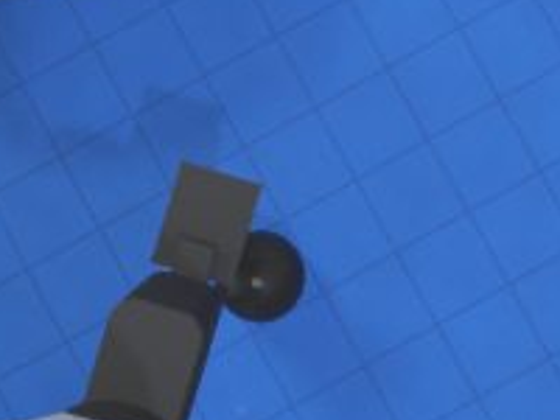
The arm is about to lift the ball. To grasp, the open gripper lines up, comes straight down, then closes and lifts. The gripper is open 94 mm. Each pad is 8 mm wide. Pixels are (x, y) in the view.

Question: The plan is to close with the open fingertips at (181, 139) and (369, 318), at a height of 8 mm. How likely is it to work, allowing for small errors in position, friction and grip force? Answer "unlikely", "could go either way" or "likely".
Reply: could go either way
